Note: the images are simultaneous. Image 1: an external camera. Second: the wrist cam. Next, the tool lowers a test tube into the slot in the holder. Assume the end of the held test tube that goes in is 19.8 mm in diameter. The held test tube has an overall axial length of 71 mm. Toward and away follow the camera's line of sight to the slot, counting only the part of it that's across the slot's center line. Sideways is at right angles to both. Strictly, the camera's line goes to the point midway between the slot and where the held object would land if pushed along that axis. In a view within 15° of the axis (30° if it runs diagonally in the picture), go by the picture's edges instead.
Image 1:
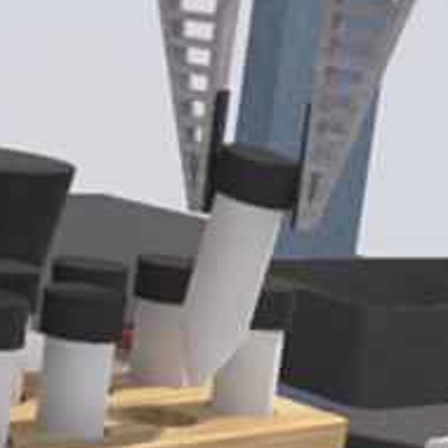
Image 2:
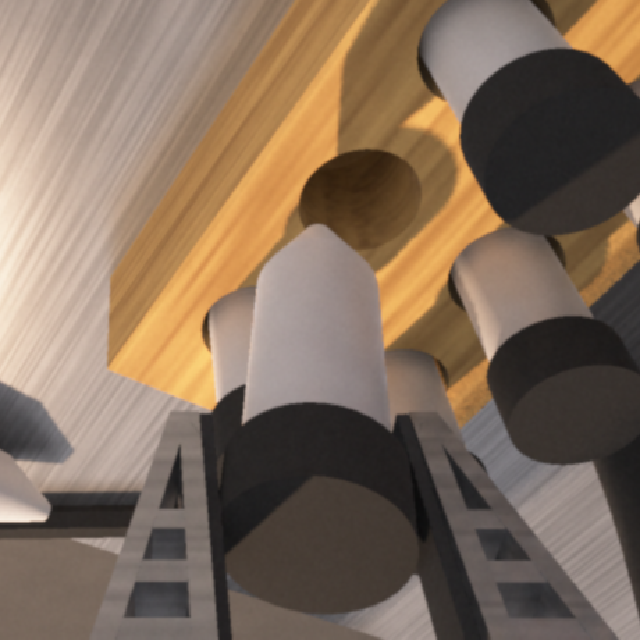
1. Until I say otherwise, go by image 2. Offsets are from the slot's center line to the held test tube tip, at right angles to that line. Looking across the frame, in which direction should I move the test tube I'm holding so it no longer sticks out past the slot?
To the right.

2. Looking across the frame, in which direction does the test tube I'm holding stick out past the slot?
To the left.

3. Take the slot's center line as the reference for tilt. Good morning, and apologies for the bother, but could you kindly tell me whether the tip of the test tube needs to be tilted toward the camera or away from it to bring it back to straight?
Toward

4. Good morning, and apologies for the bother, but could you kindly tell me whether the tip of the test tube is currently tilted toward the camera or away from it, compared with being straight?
Away

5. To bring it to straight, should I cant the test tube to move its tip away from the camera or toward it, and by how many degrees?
Tip toward the camera, 7°

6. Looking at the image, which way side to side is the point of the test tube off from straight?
Right

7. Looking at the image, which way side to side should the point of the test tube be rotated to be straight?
Left

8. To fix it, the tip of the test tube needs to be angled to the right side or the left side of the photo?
It needs to be angled to the left side.

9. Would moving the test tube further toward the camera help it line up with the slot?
No

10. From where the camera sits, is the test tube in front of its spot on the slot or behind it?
in front
